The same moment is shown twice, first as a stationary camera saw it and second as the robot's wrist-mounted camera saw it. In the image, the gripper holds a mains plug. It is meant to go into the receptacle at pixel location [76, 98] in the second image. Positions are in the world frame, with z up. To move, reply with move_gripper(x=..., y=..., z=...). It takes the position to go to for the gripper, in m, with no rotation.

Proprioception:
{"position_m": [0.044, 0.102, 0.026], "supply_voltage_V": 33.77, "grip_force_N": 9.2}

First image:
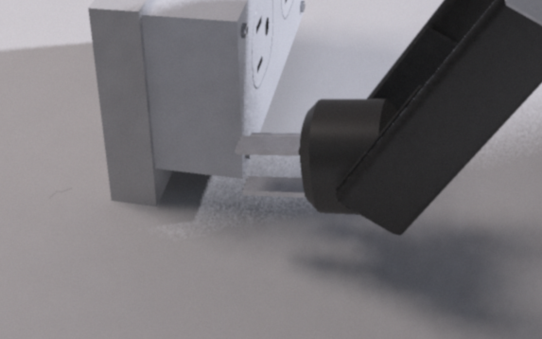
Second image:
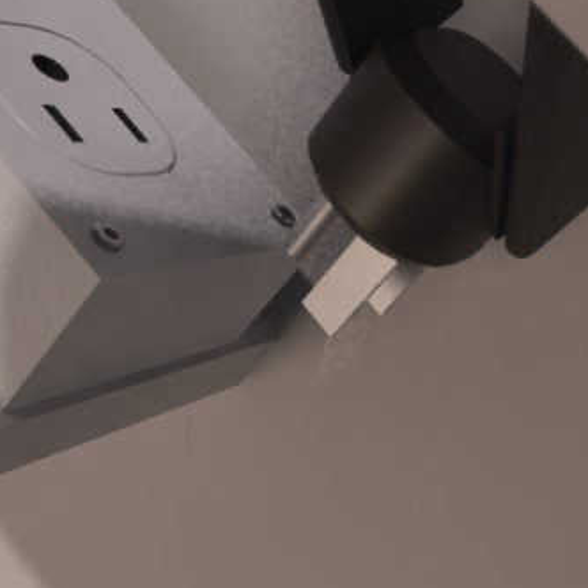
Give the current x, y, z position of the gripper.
[0.044, 0.102, 0.026]
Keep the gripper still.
move_gripper(x=0.044, y=0.102, z=0.026)
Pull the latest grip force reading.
9.2 N
